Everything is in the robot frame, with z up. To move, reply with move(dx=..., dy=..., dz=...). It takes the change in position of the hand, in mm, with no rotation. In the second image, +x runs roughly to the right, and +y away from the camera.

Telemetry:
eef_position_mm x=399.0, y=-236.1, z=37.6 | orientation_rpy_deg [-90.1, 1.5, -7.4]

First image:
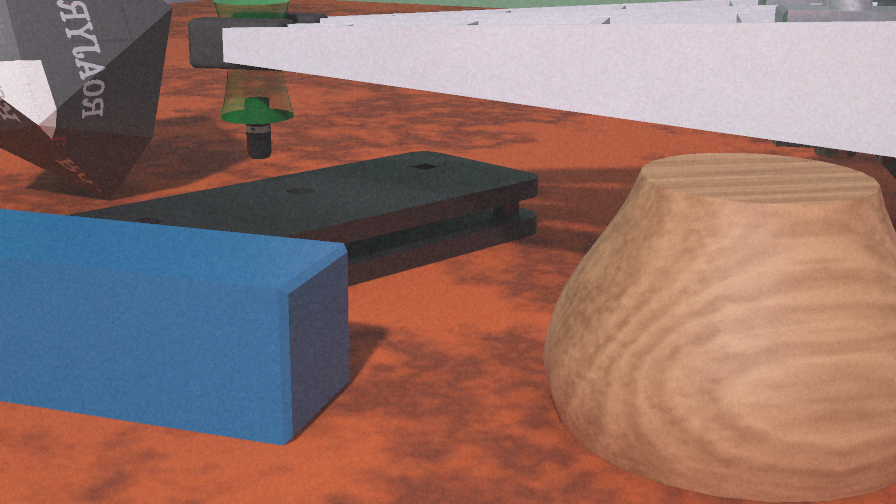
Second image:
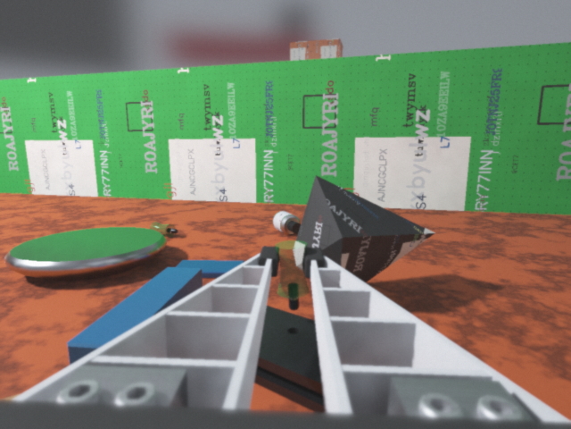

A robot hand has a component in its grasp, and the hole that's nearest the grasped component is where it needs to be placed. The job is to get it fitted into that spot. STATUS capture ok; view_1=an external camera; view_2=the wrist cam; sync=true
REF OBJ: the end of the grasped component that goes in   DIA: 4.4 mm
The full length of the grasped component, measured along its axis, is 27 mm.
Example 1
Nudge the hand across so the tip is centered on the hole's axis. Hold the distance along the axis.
move(dx=-1.1, dy=-7.5, dz=0.0)
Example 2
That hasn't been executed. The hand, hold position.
move(dx=0.0, dy=0.0, dz=0.0)
